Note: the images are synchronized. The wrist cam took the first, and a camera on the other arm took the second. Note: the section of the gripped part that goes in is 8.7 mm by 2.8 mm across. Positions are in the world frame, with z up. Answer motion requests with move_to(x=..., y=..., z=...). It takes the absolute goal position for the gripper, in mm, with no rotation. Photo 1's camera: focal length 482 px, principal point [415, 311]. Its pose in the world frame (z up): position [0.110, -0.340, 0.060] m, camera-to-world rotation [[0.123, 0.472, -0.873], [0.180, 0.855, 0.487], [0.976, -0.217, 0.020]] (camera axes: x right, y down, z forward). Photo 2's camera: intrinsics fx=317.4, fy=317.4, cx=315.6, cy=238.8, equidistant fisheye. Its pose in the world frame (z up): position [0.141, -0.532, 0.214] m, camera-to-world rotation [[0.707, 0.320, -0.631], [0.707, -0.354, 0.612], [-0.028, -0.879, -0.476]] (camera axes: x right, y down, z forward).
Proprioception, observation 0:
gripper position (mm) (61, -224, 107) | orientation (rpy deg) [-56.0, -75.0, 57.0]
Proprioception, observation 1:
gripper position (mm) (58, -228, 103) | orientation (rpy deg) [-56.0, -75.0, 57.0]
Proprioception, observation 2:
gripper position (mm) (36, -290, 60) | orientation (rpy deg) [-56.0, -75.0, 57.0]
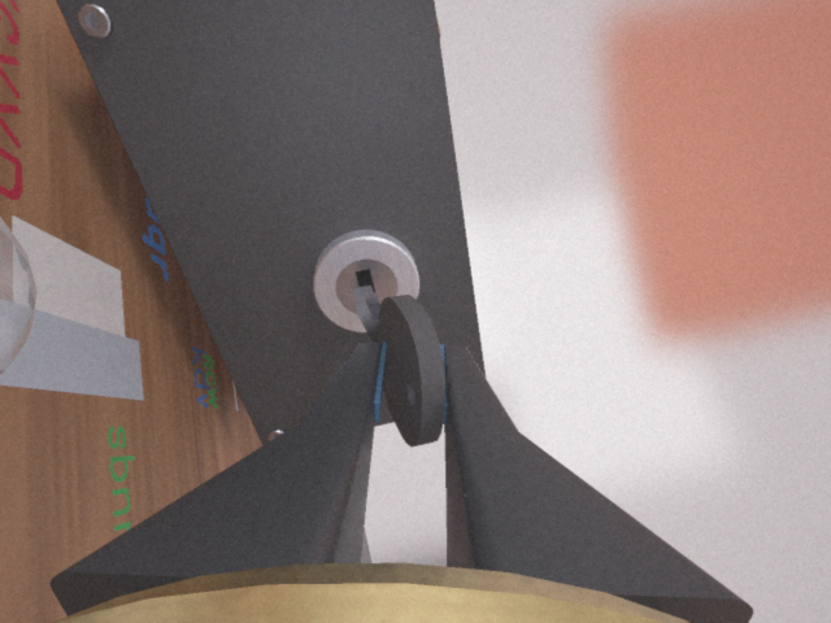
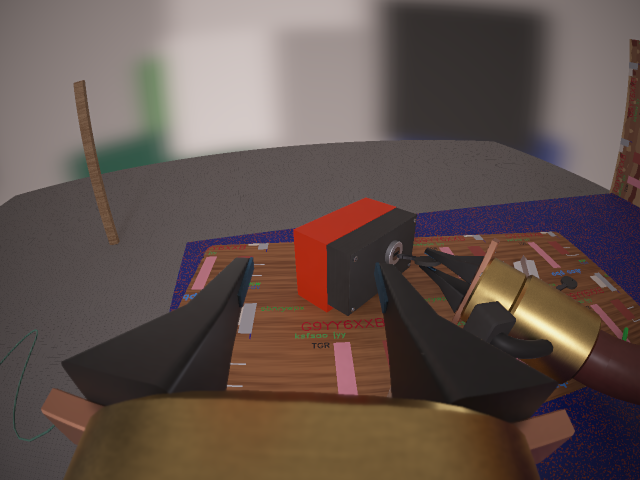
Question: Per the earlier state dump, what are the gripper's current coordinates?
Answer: (36, -290, 60)
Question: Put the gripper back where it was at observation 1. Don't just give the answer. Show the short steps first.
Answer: Now at (36, -290, 60)
Move by (22, 62, 43)
x: 36 + 22 = 58
y: -290 + 62 = -228
z: 60 + 43 = 103
So: move_to(x=58, y=-228, z=103)
